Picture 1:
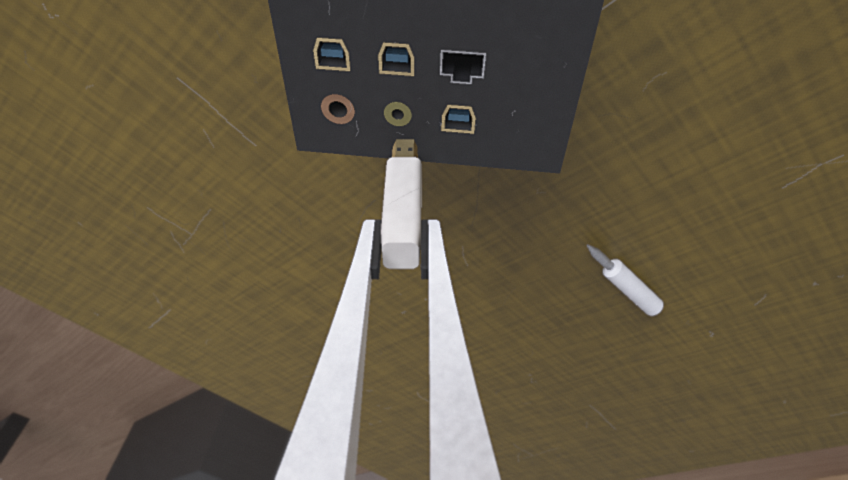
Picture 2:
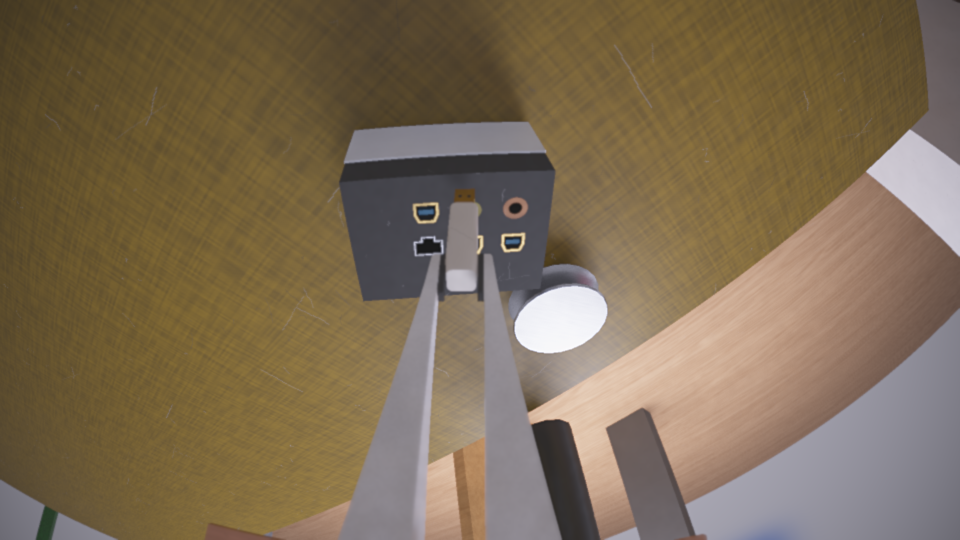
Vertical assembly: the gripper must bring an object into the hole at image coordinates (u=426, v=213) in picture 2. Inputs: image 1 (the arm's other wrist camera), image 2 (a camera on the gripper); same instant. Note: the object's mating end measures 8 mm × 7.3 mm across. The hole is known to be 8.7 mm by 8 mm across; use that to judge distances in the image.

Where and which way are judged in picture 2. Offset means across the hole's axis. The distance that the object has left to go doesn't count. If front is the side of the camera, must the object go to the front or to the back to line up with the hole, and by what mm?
To the back, 9.0 mm.
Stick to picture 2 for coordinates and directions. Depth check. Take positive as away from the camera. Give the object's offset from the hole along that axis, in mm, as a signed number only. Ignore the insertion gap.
-9.0
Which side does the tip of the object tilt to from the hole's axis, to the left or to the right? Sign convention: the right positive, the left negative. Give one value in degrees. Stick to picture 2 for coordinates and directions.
7
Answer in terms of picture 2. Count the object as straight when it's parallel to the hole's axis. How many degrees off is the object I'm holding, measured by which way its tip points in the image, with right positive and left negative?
7°
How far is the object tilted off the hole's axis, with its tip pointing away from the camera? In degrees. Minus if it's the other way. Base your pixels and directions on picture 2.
-3
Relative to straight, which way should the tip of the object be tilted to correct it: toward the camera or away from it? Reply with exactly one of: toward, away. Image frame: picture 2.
away
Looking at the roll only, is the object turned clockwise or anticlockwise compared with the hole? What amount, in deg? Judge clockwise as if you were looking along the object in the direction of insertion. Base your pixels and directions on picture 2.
1° anticlockwise
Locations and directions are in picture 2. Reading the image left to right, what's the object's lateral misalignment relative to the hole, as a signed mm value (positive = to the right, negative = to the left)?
+16.9 mm
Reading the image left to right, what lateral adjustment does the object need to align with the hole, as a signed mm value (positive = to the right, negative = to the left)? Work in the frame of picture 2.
-16.9 mm
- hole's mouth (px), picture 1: (458, 119)
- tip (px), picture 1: (405, 148)
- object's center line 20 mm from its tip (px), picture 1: (403, 186)
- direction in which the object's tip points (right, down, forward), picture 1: [0.00, -0.69, 0.73]
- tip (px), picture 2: (465, 195)
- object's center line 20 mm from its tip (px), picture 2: (463, 225)
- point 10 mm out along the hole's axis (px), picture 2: (426, 226)
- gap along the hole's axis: 4.3 mm
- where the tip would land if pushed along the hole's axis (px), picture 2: (464, 190)
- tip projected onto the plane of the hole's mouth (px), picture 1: (407, 140)
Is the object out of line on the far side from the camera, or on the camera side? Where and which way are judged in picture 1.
On the far side from the camera, 12.0 mm.
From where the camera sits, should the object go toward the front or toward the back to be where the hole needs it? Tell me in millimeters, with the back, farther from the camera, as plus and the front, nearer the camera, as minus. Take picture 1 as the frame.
-12.0 mm
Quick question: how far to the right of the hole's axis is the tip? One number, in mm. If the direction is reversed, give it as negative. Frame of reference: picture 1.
-14.9
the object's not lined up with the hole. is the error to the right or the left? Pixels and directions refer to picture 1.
to the left
